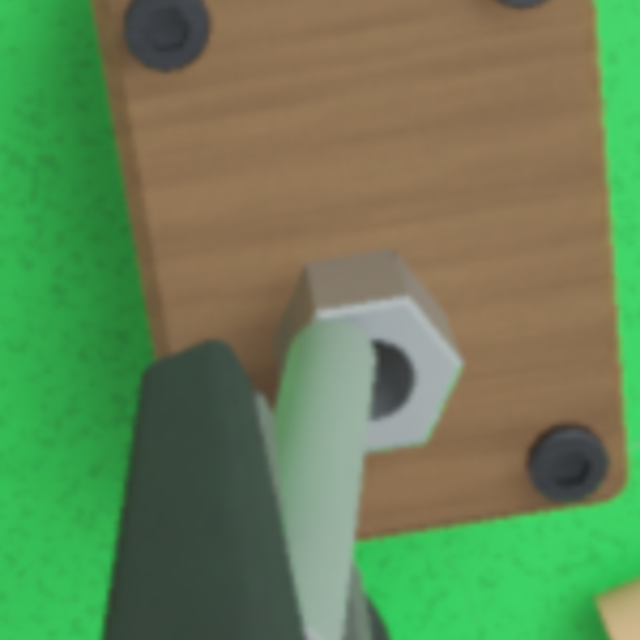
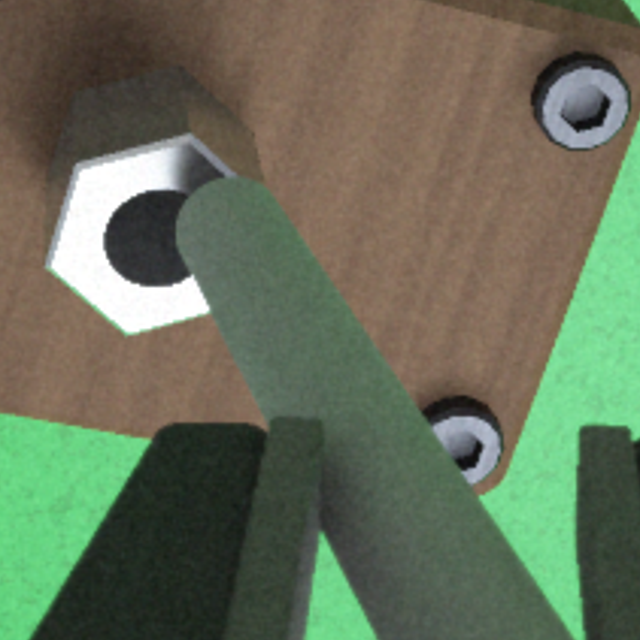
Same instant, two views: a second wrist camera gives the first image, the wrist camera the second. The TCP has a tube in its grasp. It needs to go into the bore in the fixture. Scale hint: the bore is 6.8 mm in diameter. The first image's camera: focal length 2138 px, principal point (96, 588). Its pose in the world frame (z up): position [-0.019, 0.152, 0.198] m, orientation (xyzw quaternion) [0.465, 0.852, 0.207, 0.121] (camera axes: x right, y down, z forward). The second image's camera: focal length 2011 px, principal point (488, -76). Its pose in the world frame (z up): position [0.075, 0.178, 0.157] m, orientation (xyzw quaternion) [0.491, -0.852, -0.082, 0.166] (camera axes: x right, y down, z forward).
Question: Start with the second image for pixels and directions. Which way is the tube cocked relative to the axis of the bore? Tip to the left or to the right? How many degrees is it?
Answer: 8 degrees left
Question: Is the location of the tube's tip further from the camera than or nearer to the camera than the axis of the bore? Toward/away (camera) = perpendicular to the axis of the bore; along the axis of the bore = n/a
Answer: nearer
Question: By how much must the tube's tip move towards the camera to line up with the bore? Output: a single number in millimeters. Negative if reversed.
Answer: -1.4
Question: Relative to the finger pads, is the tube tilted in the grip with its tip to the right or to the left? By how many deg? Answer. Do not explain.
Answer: 19 degrees left
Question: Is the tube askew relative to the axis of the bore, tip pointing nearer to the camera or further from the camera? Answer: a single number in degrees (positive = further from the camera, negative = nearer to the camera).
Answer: +5
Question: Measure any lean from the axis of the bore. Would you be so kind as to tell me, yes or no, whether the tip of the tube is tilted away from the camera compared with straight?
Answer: Yes
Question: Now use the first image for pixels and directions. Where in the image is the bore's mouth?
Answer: (372, 380)
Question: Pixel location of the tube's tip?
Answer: (331, 360)
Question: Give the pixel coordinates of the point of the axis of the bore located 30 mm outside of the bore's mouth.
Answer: (417, 556)
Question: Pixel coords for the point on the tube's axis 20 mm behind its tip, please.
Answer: (315, 451)
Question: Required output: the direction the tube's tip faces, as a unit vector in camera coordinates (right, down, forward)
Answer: [0.15, -0.40, 0.90]
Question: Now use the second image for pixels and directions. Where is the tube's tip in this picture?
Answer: (229, 227)
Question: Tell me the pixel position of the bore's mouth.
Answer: (158, 238)
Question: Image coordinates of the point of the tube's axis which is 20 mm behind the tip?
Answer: (309, 363)
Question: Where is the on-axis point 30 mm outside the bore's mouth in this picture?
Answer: (190, 521)
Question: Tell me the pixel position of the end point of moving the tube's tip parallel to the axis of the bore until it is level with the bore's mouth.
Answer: (225, 207)
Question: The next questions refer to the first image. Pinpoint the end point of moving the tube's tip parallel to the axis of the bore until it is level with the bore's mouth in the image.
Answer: (328, 346)
